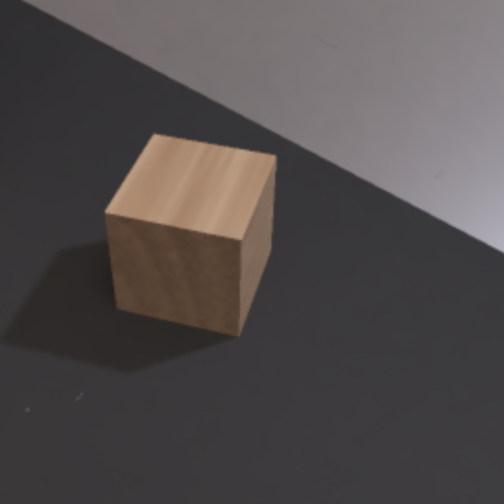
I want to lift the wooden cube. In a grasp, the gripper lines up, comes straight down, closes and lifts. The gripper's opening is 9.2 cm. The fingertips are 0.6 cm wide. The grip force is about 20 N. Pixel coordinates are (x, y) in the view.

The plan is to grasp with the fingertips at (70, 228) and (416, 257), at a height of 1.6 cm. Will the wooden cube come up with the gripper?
Yes
